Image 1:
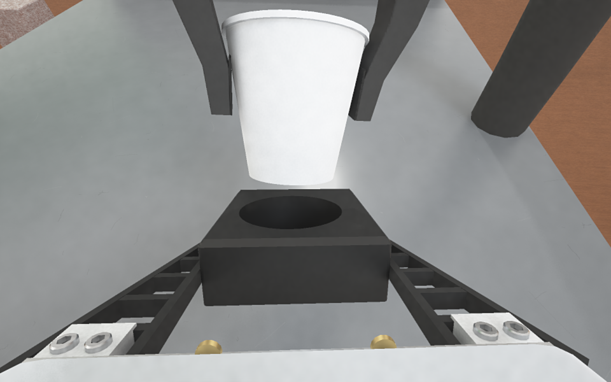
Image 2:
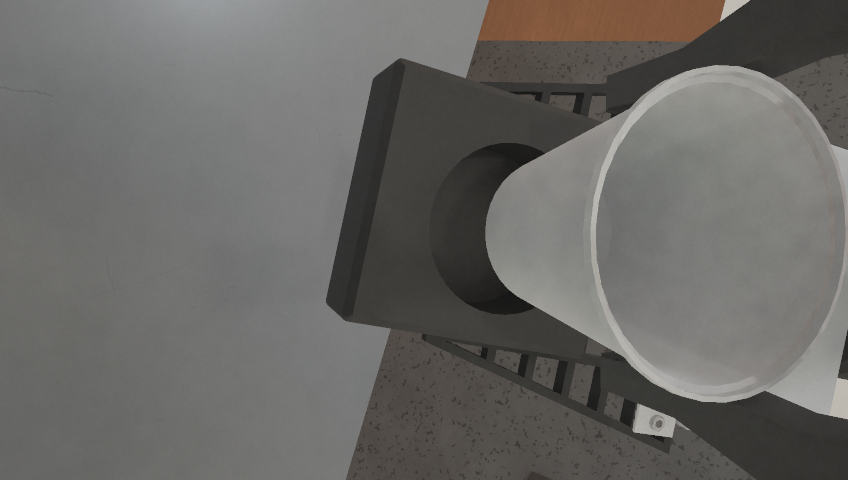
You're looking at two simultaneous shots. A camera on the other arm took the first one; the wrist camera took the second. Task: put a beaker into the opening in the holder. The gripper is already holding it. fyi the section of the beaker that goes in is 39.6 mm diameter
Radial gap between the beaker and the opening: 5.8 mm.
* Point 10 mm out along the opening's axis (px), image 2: [526, 231]
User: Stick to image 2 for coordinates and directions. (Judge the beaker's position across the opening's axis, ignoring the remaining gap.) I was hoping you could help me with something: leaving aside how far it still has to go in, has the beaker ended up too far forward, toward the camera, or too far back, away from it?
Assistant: back
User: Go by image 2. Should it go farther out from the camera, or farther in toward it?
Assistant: Farther in toward the camera, 3.0 mm.
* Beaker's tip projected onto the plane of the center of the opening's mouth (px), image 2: [519, 229]
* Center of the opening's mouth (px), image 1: [290, 209]
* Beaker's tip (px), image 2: [551, 232]
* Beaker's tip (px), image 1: [291, 174]
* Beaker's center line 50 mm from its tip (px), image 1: [295, 61]
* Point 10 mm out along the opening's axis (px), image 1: [290, 190]
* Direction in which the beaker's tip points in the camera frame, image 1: [-0.05, 0.96, 0.27]
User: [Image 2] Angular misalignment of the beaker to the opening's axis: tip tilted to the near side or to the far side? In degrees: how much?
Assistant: Near side, 1.2 degrees
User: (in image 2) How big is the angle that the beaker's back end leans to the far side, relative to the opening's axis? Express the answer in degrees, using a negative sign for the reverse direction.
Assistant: 1.2
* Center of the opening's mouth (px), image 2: [510, 229]
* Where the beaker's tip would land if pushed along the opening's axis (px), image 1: [292, 211]
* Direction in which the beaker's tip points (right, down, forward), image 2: [-0.35, -0.02, 0.94]
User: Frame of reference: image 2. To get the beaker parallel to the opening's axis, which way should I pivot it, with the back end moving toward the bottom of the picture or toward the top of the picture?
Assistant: Down
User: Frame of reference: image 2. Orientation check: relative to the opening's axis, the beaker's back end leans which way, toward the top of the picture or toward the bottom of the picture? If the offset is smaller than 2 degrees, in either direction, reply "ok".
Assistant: Up
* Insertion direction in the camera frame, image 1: [0.00, 0.97, 0.25]
